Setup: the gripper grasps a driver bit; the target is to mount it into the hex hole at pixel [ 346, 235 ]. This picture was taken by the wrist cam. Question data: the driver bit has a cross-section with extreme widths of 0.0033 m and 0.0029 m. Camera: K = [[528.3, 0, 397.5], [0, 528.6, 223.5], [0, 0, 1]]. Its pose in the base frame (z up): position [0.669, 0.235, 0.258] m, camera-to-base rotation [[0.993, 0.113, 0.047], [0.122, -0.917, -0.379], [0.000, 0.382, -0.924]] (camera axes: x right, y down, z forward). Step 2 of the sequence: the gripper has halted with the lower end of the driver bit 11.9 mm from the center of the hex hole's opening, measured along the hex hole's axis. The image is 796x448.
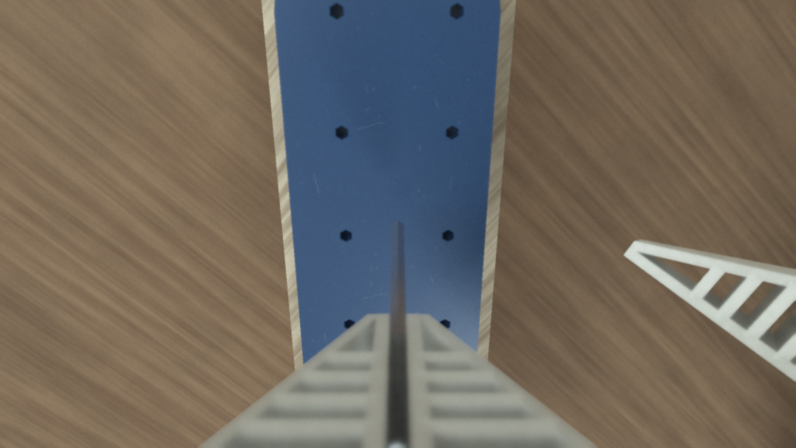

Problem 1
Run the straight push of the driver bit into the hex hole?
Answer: No. Shift the driver bit 13.3 mm to the left and 9.6 mm away from the viewer. Then slide it straight in.

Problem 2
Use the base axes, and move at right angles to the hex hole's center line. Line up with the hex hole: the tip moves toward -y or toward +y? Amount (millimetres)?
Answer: -y, 9.5 mm

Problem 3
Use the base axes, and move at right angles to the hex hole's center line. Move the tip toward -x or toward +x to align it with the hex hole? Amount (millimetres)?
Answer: -x, 13.4 mm

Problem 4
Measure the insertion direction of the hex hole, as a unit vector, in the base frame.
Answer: [0.00, 0.00, -1.00]

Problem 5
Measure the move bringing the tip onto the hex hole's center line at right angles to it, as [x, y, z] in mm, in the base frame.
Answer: [-13.4, -9.5, 0.0]

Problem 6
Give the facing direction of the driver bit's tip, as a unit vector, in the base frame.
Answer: [0.00, 0.00, -1.00]

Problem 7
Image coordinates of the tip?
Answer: [398, 226]

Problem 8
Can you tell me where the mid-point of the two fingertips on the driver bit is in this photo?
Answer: [397, 333]

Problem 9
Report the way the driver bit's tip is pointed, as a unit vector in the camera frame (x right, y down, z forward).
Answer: [0.00, -0.38, 0.92]

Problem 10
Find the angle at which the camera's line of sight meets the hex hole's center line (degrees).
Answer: 24°

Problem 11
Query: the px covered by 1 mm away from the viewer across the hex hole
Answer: 3.3

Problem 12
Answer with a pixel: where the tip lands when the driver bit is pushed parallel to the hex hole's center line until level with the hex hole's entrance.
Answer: [398, 209]
